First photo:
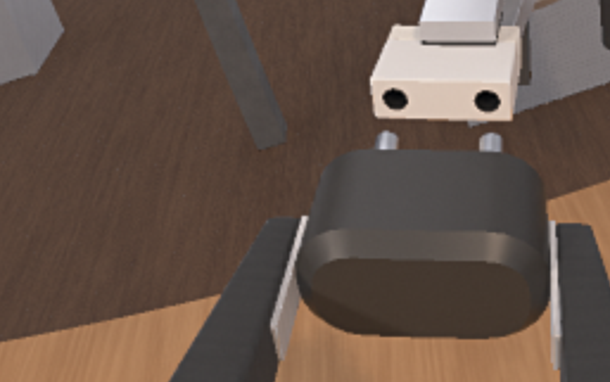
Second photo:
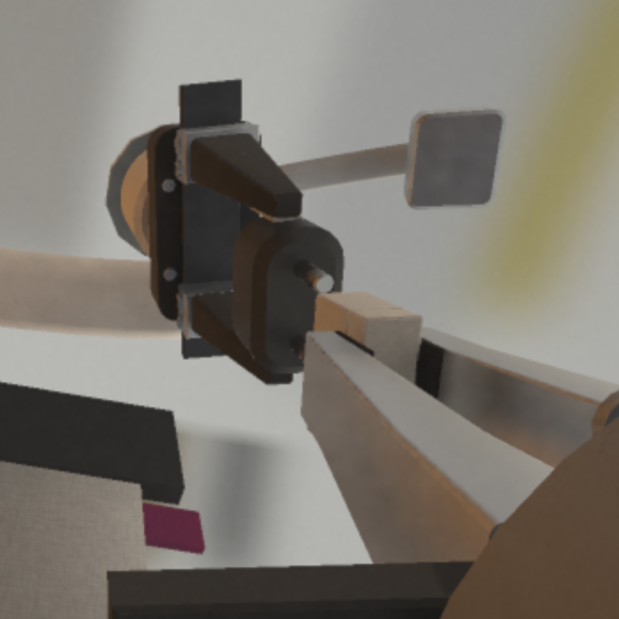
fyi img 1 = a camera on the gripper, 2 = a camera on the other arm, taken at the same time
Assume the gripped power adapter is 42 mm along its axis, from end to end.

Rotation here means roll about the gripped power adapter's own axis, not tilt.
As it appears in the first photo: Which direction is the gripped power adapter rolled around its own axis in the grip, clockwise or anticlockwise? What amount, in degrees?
0°
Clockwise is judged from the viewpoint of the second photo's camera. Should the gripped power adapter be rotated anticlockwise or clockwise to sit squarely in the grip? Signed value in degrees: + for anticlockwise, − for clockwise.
0
